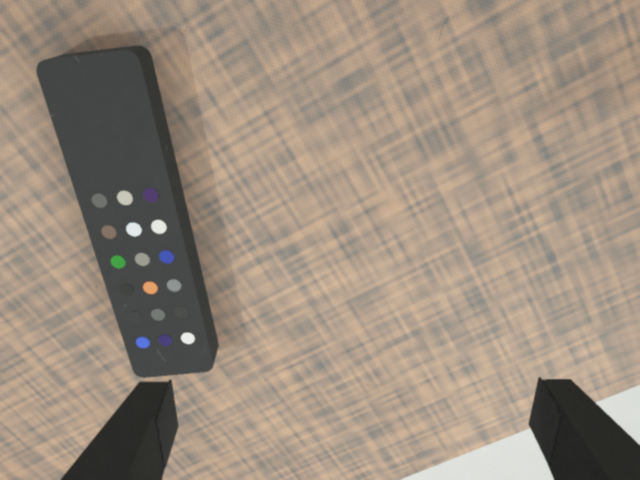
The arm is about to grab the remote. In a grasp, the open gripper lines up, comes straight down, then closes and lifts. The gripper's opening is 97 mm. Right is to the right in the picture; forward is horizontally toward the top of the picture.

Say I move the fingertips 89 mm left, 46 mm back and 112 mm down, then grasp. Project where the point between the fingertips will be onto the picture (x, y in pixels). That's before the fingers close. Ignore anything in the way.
(155, 316)

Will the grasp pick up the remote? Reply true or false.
false

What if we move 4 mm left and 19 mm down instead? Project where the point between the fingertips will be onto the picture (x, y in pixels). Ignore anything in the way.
(337, 356)

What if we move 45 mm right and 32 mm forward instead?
(542, 299)

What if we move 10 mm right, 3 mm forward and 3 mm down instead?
(391, 387)

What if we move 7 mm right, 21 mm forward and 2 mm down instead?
(381, 335)

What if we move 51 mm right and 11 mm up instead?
(557, 430)

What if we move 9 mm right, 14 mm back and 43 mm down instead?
(370, 347)
